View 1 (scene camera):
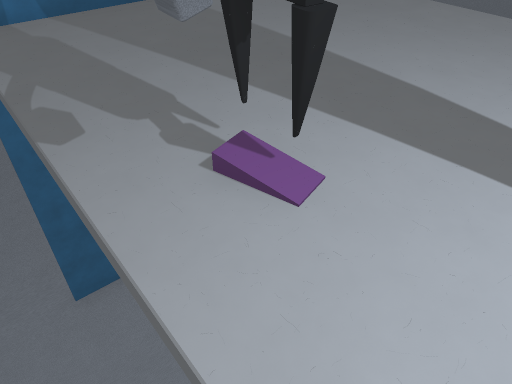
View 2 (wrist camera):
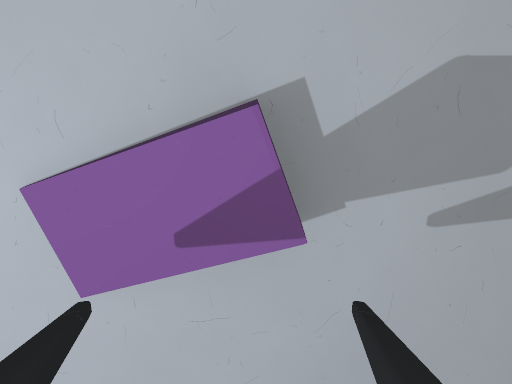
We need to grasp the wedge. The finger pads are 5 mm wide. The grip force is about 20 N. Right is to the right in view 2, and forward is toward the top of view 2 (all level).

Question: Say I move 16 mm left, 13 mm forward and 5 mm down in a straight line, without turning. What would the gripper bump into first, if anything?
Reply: Nothing
